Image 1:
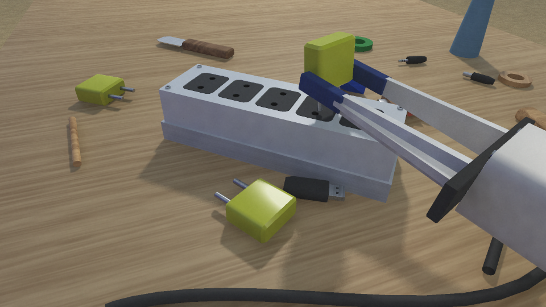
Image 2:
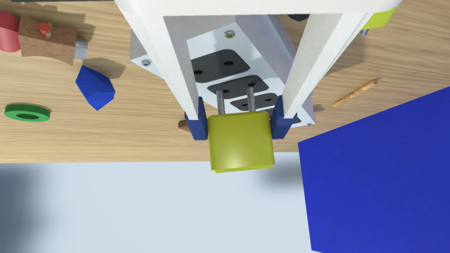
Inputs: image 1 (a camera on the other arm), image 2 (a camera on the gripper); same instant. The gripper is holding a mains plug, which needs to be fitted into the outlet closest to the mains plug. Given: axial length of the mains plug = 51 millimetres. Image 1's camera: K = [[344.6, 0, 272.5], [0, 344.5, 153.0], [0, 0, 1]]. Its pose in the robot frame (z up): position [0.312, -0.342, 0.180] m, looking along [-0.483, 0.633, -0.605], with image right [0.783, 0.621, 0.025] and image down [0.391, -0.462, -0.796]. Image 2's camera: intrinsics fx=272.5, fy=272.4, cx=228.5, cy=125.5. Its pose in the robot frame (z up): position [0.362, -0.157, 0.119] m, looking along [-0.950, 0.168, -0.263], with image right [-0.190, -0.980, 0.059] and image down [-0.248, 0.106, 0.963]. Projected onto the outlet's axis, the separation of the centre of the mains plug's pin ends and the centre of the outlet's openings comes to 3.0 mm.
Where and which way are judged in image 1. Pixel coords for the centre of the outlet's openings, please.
(318, 107)
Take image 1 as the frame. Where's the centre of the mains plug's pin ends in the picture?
(328, 106)
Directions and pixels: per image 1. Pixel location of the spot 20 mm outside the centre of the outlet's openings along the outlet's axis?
(321, 83)
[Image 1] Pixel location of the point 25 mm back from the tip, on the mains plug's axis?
(329, 75)
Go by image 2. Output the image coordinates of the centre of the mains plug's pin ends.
(234, 88)
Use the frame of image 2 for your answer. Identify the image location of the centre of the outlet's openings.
(238, 88)
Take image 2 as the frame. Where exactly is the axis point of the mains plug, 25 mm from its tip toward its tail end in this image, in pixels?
(238, 128)
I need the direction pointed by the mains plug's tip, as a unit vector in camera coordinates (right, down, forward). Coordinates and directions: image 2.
[-0.09, -0.98, 0.17]
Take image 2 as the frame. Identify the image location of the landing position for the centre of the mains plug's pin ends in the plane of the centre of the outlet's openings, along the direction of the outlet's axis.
(234, 84)
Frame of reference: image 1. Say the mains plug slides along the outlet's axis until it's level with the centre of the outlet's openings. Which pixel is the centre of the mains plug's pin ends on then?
(327, 109)
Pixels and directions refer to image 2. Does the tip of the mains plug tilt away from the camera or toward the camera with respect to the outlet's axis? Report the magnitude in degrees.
Toward, 5.6°
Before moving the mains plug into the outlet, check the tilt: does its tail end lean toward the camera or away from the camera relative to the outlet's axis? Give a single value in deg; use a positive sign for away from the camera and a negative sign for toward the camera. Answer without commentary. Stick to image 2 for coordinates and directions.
5.6
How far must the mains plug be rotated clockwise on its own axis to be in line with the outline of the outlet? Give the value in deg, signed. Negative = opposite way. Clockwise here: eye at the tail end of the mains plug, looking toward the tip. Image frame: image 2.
-26.5
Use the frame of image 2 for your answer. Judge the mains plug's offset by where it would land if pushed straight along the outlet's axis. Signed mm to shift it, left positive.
-2.5 mm
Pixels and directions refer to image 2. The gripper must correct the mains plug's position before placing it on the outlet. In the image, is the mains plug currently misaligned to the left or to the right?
To the left
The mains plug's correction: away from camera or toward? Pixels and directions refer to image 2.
Away from the camera.
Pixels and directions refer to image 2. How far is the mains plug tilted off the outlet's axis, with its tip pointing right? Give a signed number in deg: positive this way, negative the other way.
-1.7
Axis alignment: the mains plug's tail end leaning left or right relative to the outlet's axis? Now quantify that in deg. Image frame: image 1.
Left, 5.5°
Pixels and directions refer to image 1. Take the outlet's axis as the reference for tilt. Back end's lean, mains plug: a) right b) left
b
